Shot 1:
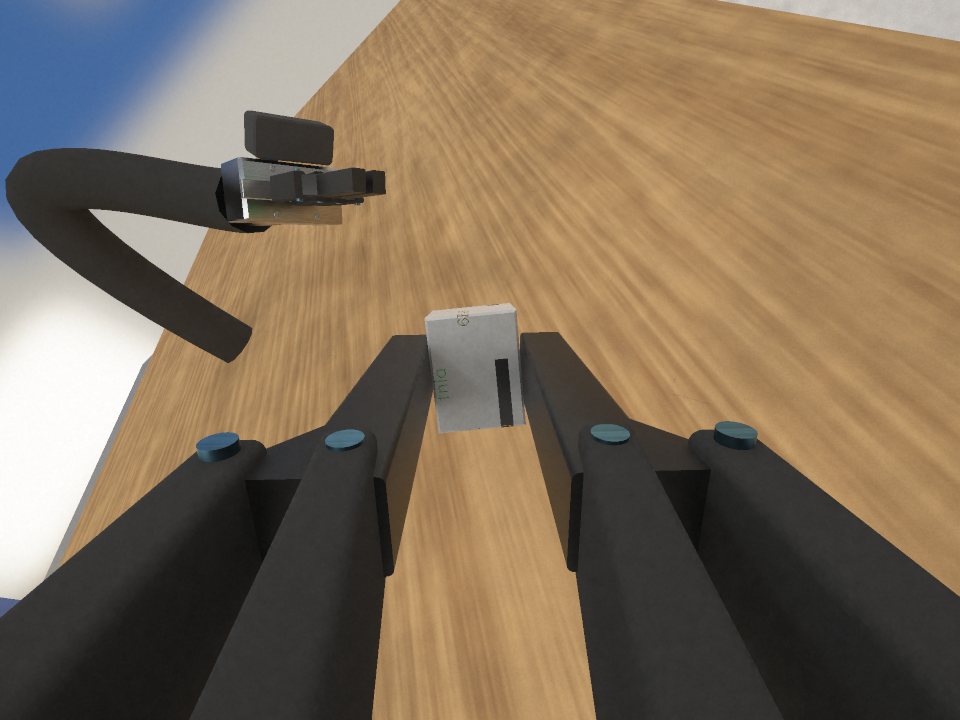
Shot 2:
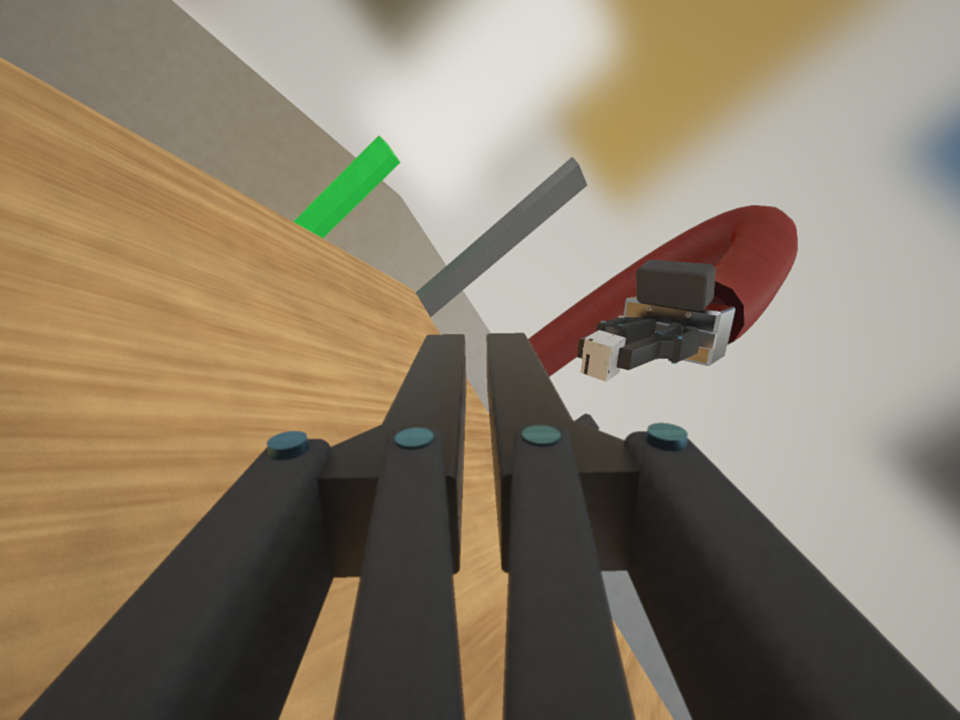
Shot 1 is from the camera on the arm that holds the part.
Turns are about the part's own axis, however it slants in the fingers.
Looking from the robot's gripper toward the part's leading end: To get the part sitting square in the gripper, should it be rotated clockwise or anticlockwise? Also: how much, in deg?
5° clockwise
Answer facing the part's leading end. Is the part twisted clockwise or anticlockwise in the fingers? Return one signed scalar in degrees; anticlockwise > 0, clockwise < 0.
-5
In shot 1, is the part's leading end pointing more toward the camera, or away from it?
away
